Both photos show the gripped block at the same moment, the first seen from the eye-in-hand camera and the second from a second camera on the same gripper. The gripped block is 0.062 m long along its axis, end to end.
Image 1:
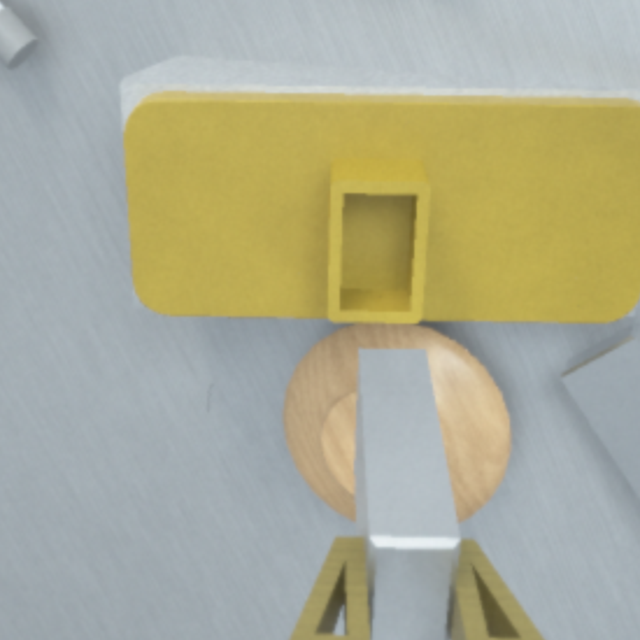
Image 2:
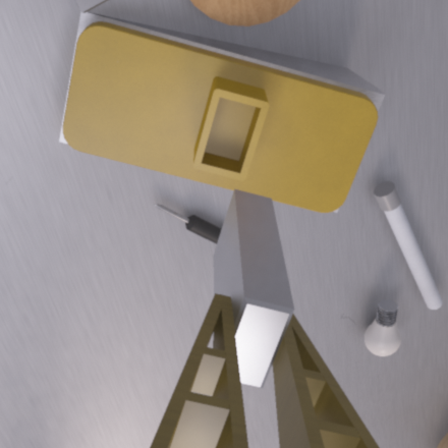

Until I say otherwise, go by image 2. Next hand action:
It's lined up and straight, so guide it straight in.
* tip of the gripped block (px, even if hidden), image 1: (388,407)
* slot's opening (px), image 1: (377,254)
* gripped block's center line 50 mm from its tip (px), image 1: (404,565)
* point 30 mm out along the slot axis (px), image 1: (382,299)
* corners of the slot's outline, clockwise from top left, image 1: (343,193), (417,194), (410,312), (339,310)
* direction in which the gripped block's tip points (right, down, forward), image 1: [0.02, -0.51, 0.86]
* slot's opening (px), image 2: (230,136)
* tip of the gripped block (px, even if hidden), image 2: (241,226)
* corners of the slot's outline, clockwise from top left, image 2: (219,97), (261,108), (240,173), (200,163)
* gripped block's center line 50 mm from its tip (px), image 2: (251,317)
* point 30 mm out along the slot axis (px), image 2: (232,162)
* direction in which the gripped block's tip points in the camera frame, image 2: [0.02, -0.51, 0.86]
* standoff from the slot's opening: 83.3 mm
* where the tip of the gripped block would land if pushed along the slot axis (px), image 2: (232,137)
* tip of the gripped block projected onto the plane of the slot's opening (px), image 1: (373,253)
